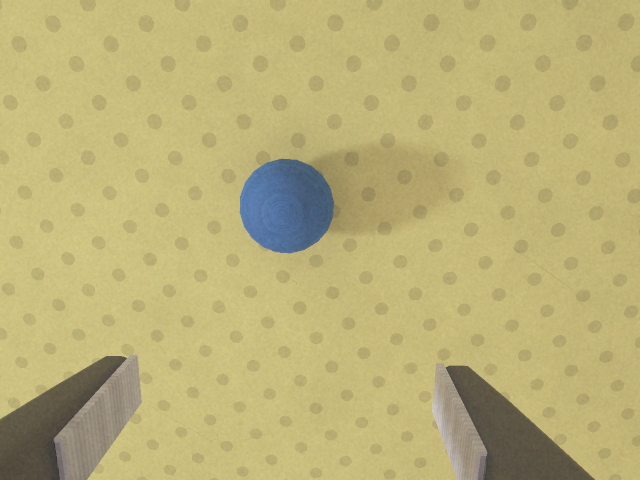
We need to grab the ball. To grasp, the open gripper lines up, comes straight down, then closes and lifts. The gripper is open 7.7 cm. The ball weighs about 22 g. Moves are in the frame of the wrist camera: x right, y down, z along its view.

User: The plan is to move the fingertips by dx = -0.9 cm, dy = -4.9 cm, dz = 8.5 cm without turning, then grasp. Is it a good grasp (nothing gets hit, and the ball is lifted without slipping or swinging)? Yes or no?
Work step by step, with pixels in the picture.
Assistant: Open fingertips: (197, 211) and (364, 215)
Their height above the table: 1.4 cm
Way in: clear.
The fingers overlap it by 2.7 cm from their tips.
Width at the pads: 4.1 cm
Once gripped, the pads press on it head-on.
Weight: about 22 g
Center of mass: (287, 206), 0.5 cm horizontally from the middle of where it's gripped
The pads can hold that.
Answer: Yes

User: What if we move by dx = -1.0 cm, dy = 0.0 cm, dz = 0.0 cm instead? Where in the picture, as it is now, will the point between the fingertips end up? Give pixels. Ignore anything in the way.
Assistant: (246, 382)

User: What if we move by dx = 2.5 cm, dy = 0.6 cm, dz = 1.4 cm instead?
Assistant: (375, 386)

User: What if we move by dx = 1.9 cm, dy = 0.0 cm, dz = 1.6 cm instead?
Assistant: (355, 364)

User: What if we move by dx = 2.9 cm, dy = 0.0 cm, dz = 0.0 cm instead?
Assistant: (398, 382)

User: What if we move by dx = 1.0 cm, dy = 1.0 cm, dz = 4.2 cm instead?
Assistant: (323, 371)

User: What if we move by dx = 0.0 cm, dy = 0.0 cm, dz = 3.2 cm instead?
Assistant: (293, 351)

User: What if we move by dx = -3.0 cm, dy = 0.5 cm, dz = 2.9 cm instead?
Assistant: (203, 368)

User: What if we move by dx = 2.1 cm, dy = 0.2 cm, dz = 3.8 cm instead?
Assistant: (355, 353)
